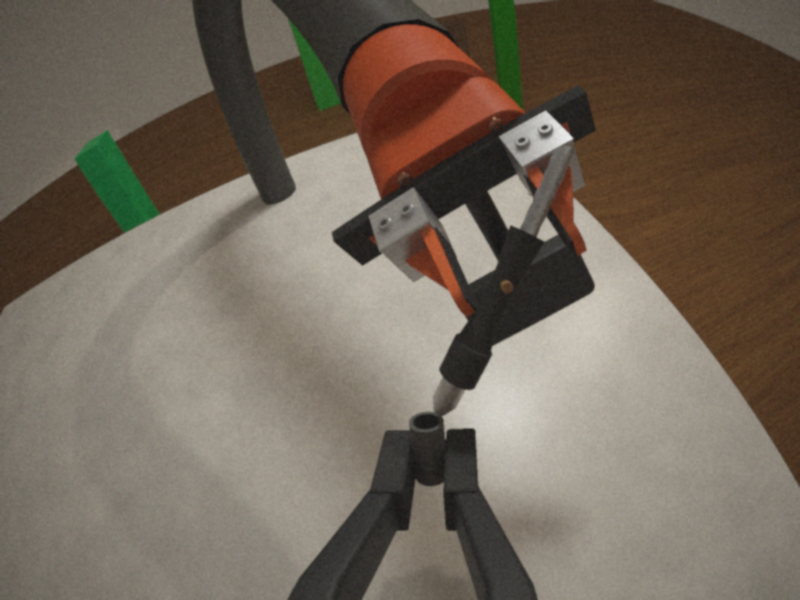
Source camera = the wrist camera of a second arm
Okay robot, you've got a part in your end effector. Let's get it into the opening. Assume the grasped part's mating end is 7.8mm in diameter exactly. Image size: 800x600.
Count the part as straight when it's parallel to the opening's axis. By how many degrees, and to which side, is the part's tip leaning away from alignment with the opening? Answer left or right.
29 degrees, left

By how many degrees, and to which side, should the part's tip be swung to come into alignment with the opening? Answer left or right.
29 degrees, right

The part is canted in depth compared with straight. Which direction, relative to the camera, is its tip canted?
Toward the camera

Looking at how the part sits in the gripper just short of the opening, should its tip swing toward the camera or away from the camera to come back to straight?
Its tip should swing 5° away from the camera.

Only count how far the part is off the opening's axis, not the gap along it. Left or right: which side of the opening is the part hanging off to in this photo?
right

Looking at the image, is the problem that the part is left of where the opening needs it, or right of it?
It's right of it.

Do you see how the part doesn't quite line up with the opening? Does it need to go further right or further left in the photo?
It needs to go further left.
